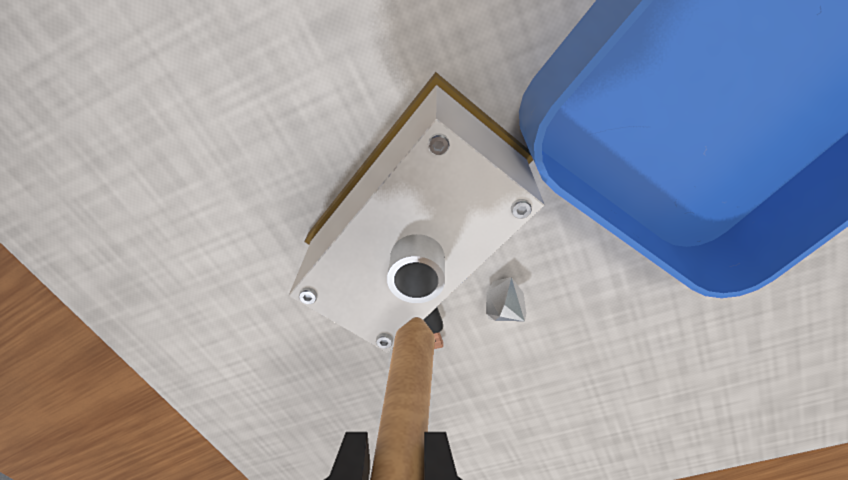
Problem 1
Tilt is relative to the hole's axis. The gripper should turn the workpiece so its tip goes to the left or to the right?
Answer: So the tip goes to the left.
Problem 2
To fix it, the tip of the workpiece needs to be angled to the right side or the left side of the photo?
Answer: It needs to be angled to the left side.
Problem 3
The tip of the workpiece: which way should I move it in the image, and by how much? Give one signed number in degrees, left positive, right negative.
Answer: 3°
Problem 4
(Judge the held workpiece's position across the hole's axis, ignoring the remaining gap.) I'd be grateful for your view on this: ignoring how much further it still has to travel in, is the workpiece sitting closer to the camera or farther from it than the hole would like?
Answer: farther
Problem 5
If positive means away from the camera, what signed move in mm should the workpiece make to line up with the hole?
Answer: -6 mm
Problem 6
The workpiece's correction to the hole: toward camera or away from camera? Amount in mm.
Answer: Toward camera, 6 mm.
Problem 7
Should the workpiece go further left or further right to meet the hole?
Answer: left
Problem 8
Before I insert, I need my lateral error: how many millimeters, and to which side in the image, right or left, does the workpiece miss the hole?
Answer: 1 mm, right
